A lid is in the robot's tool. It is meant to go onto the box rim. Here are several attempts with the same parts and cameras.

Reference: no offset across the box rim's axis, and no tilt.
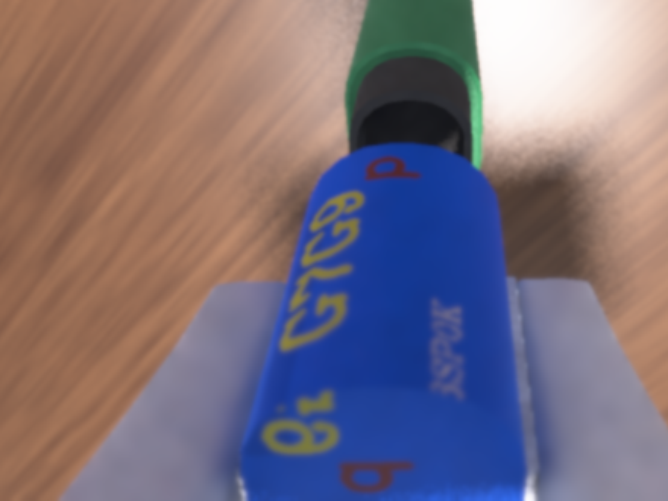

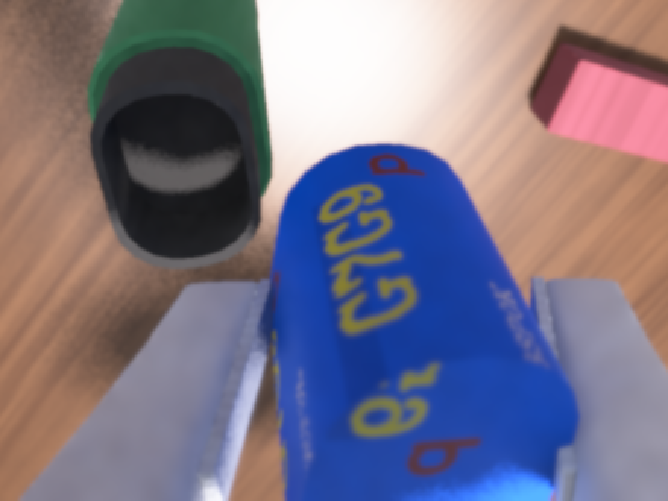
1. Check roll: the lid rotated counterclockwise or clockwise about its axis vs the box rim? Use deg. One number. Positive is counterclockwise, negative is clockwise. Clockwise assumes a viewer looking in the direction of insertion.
-14
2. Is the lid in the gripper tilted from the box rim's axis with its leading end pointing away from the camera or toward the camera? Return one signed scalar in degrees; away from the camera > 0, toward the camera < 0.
-1
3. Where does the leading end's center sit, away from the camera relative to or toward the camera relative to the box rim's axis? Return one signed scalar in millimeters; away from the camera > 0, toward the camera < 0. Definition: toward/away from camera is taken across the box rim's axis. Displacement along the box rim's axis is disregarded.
+6
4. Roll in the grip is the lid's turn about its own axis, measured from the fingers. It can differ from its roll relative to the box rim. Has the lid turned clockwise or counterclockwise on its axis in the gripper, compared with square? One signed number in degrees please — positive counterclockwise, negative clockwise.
-14
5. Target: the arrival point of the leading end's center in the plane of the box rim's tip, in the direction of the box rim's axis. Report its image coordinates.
(357, 214)
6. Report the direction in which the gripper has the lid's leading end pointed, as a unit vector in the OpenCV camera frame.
[-0.28, -0.46, 0.84]

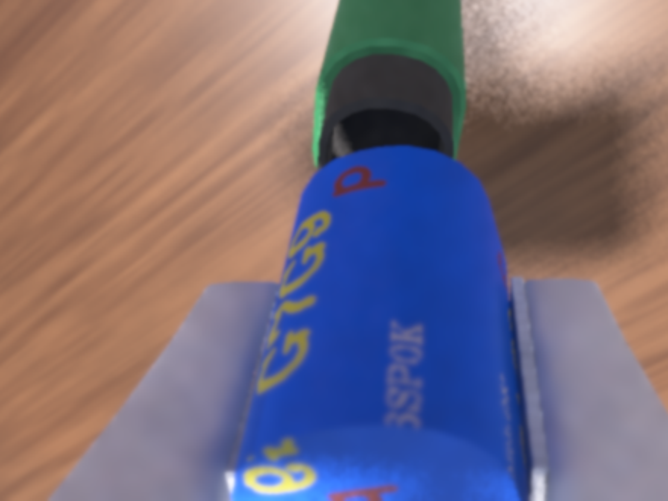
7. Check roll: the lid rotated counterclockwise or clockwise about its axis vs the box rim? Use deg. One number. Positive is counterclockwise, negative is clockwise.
+22
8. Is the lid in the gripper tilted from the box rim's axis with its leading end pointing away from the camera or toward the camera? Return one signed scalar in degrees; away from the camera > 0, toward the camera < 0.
0
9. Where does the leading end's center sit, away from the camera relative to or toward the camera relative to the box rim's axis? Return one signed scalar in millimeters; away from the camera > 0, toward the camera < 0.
+1
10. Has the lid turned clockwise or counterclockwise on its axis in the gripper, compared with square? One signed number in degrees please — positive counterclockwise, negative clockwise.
+13
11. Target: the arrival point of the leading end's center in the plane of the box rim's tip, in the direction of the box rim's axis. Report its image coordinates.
(409, 188)
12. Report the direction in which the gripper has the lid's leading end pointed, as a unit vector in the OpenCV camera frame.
[-0.02, -0.58, 0.81]

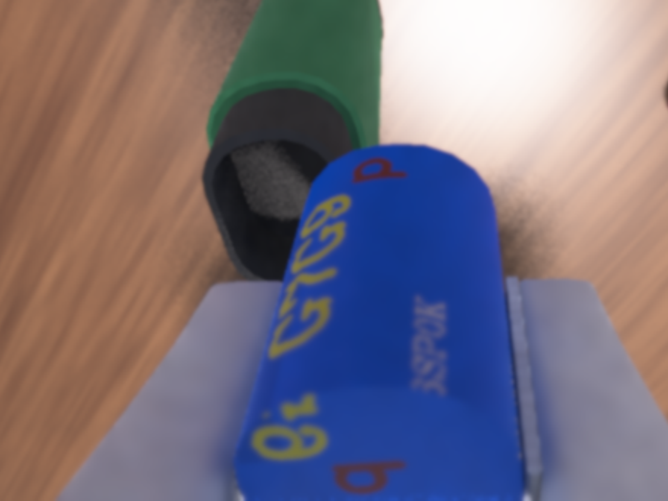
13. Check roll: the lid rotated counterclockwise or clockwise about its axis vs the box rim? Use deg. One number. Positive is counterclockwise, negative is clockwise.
-2
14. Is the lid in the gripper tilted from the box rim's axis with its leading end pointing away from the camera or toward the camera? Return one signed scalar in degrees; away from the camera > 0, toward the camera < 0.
-1
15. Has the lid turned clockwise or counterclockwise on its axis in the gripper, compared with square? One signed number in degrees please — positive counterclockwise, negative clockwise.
+5
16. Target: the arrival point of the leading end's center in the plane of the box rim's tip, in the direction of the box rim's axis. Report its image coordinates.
(405, 220)
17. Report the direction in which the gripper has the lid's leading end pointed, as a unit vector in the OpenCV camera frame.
[-0.01, -0.51, 0.86]

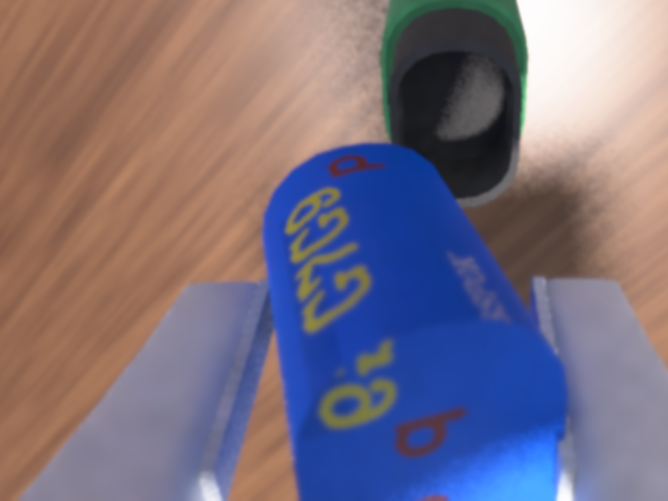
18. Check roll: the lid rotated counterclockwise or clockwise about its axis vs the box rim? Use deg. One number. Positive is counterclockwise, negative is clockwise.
0
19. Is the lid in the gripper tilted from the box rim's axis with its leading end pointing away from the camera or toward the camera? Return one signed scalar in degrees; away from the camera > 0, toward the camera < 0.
+8
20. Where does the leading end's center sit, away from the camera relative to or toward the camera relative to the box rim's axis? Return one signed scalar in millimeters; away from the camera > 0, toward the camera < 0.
+9
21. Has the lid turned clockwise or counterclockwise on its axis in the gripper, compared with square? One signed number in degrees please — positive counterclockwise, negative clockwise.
+1
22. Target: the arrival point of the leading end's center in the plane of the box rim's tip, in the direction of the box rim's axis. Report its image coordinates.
(372, 189)
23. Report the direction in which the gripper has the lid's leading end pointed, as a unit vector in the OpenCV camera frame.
[-0.31, -0.38, 0.87]

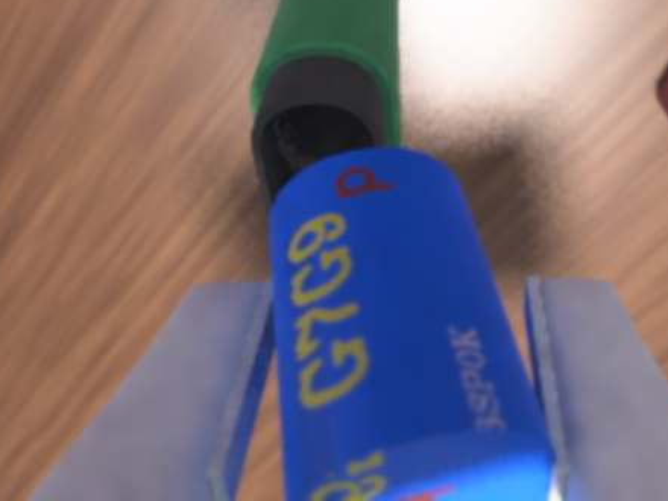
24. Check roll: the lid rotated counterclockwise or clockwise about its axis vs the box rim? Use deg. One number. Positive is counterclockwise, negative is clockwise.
-2
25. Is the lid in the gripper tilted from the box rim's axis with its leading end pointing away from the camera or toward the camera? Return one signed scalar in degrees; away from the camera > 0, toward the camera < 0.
-5
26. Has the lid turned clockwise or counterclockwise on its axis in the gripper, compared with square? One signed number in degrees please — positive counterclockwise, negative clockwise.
-1
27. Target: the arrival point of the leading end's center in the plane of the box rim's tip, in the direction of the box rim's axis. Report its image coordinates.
(373, 173)
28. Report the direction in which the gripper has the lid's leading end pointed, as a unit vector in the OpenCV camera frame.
[-0.24, -0.61, 0.75]

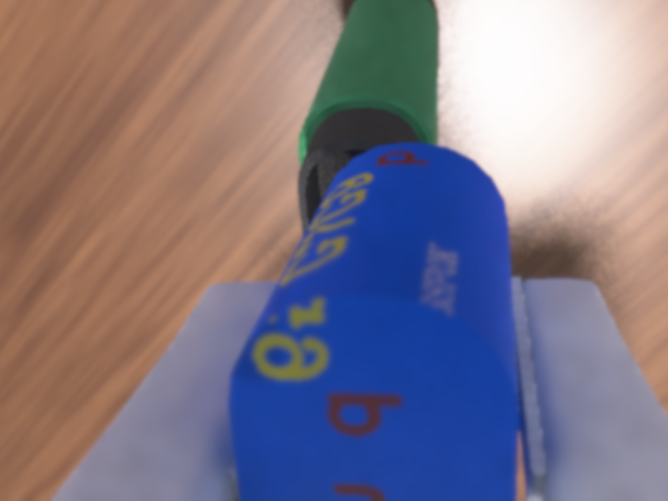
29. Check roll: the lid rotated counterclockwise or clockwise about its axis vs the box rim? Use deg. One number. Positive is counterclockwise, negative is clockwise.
0
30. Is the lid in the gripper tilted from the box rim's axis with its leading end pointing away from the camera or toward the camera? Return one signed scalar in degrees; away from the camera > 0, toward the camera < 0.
+7
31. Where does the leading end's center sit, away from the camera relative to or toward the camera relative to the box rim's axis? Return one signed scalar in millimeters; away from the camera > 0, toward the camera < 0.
-4
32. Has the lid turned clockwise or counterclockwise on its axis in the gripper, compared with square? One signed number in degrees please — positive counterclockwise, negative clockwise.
0
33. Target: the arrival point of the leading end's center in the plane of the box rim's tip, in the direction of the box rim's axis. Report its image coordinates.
(419, 195)
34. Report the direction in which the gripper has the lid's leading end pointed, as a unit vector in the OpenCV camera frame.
[0.05, -0.31, 0.95]

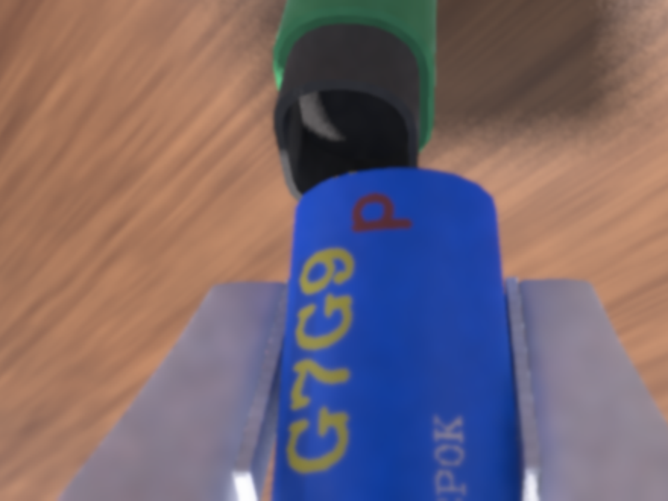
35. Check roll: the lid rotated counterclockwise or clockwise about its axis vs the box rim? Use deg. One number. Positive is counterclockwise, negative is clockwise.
+3
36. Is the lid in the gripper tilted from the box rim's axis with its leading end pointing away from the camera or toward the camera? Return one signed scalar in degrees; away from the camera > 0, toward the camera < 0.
-11
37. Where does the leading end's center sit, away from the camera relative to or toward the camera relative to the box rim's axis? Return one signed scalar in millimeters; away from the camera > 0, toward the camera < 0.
+1
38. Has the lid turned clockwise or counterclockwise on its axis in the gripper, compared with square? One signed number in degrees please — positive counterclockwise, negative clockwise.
+2
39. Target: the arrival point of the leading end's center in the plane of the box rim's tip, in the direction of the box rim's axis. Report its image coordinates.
(404, 170)
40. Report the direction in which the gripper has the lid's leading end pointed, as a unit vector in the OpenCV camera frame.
[-0.05, -0.83, 0.56]
